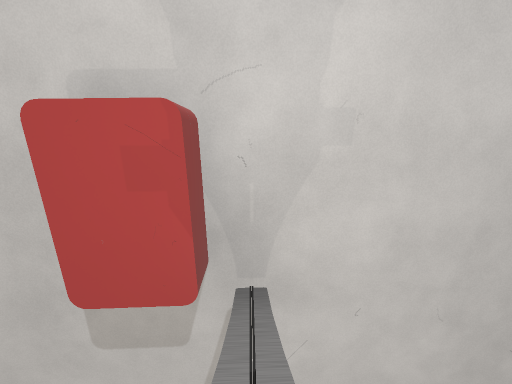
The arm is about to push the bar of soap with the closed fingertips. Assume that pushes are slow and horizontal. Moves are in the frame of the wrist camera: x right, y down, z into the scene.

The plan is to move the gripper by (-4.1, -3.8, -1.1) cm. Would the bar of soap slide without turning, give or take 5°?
No
